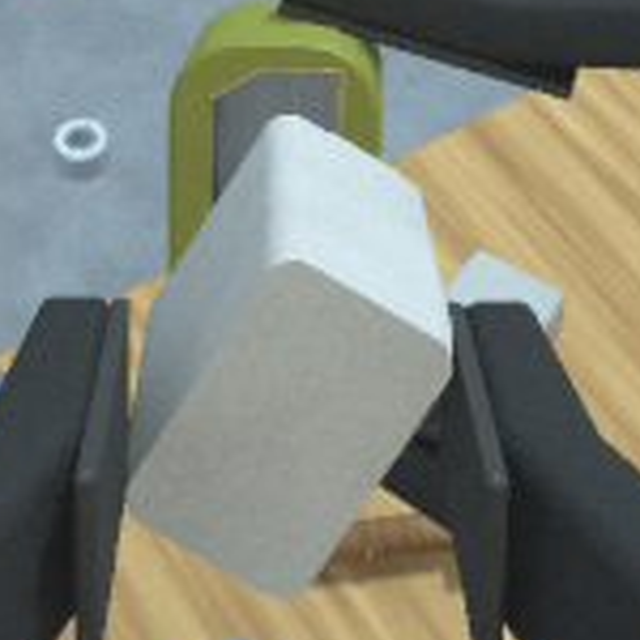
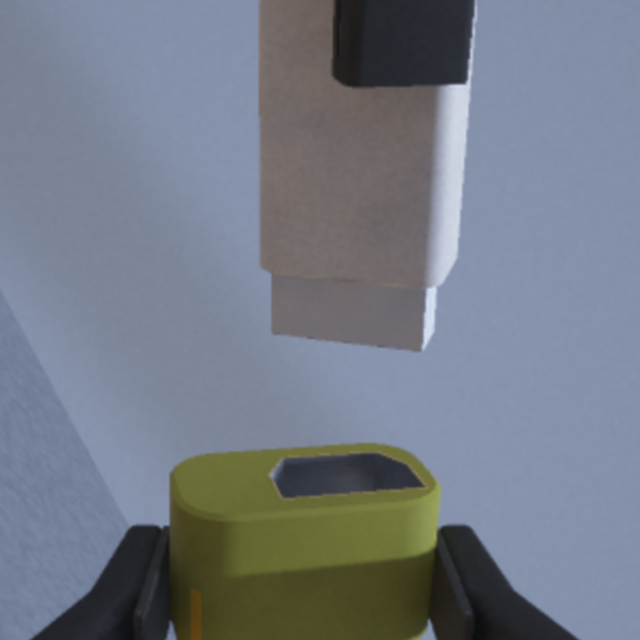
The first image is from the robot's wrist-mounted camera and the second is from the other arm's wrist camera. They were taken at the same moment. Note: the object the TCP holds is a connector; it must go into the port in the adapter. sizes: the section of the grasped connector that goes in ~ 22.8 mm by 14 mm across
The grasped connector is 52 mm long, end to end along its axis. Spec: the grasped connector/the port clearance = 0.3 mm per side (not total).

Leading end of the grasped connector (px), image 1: (283, 228)
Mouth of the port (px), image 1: (274, 169)
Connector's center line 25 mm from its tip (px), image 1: (285, 314)
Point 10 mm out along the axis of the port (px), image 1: (269, 192)
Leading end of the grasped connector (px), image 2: (357, 327)
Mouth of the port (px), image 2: (342, 473)
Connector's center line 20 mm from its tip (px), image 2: (362, 197)
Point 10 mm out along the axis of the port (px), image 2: (345, 416)
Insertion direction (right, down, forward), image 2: [-0.03, 0.93, 0.36]
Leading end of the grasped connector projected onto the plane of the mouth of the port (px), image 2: (348, 479)
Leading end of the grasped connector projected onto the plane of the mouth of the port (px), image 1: (295, 168)

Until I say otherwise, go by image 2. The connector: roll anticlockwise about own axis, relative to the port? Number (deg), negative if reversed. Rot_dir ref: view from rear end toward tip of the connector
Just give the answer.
-31

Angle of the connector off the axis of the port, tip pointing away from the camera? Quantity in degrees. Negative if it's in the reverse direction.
4

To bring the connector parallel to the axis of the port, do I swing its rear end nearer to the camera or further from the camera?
Further

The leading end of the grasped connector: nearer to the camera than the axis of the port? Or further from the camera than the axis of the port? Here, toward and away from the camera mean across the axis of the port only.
Nearer

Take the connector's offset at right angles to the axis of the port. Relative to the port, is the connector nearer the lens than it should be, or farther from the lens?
Nearer

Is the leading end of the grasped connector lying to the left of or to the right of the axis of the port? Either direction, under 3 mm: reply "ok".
ok

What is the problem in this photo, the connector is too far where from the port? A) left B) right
B
